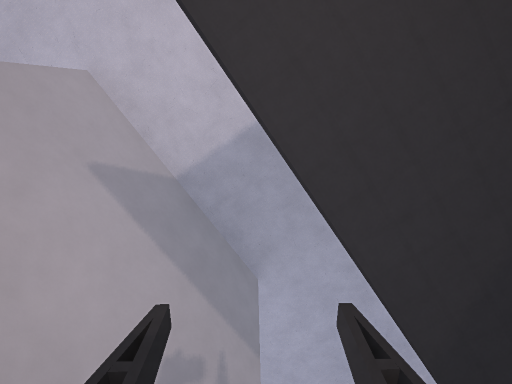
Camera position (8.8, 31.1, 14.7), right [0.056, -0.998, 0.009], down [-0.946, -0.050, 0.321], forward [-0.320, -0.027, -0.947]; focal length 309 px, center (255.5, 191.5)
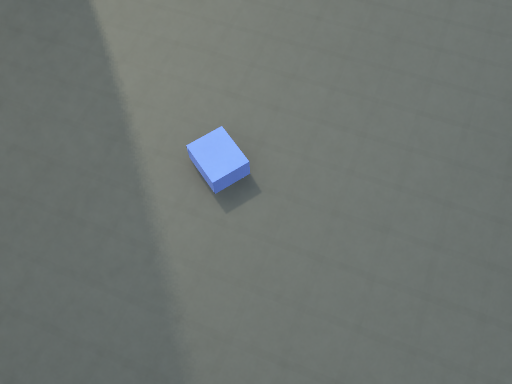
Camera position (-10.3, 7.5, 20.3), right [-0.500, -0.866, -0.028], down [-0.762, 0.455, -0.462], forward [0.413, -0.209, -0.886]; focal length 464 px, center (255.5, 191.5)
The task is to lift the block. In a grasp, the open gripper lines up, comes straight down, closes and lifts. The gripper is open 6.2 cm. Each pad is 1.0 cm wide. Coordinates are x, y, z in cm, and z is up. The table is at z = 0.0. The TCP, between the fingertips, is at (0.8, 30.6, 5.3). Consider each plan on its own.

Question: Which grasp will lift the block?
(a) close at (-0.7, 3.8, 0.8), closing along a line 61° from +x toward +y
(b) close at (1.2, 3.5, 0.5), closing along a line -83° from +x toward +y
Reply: (b)

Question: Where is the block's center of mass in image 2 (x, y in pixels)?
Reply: (218, 159)

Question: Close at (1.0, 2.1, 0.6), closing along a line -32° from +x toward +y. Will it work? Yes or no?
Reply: No

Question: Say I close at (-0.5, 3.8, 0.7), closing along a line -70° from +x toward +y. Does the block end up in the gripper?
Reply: No

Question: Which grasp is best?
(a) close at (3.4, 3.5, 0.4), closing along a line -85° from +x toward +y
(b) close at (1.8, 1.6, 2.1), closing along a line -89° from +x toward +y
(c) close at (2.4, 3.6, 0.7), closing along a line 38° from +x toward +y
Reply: (c)

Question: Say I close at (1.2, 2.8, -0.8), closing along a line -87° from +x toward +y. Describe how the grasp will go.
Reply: A finger hits the table on the way in.
